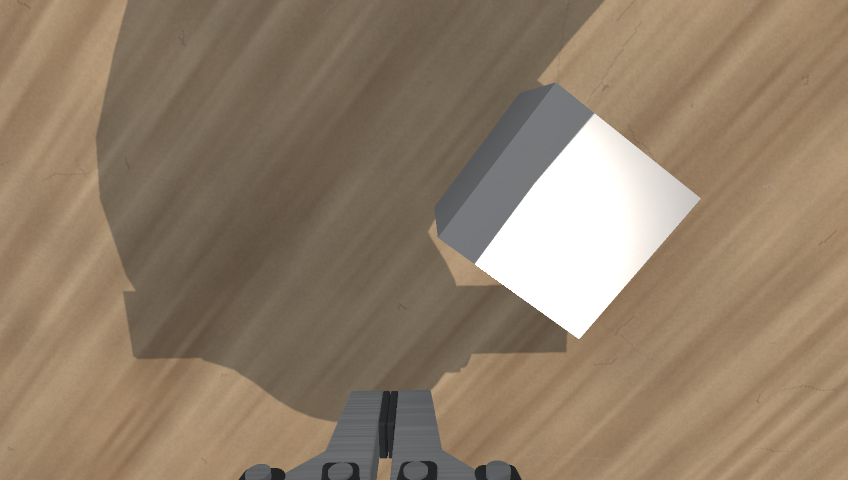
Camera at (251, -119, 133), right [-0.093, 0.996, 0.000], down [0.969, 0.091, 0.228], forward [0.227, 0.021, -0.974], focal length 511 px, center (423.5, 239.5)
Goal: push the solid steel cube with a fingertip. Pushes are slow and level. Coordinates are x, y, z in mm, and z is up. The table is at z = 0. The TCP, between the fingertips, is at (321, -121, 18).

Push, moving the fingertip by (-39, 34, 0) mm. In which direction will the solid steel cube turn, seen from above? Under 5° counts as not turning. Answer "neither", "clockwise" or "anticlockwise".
anticlockwise
